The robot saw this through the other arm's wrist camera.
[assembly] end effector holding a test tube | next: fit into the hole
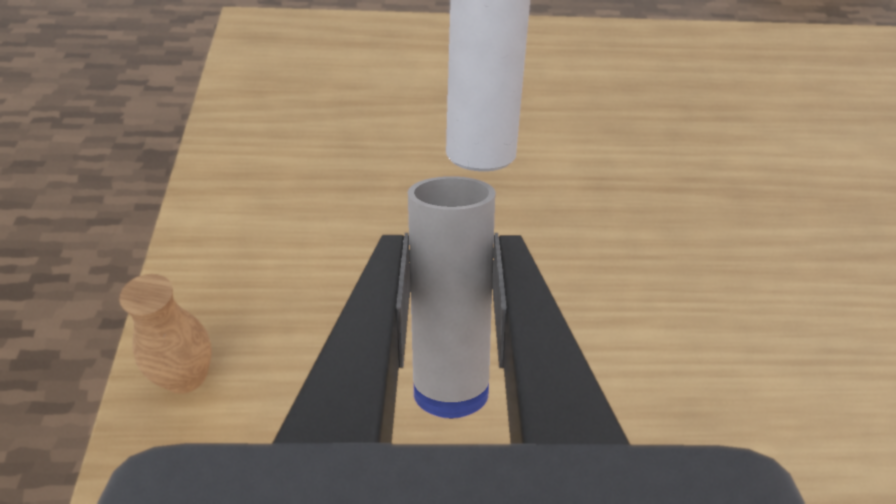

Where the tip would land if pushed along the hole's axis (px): (480, 181)

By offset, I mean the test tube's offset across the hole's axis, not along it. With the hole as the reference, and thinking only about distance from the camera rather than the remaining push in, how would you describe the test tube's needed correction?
Closer to the camera

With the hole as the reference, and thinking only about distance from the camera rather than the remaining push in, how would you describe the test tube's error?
Further from the camera than the target
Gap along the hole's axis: 5 mm
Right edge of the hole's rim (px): (489, 192)

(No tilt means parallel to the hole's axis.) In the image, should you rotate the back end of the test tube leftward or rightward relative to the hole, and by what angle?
Leftward, 2°
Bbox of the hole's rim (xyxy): [414, 178, 488, 206]
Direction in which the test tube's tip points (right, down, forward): [-0.03, 0.83, 0.55]
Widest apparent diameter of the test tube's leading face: 62 px
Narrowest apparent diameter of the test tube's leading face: 27 px
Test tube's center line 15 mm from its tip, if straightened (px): (482, 81)
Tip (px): (480, 157)

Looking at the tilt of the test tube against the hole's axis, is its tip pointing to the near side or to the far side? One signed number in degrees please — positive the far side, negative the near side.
7

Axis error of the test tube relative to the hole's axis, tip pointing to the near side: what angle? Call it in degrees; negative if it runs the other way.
-7
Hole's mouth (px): (451, 192)
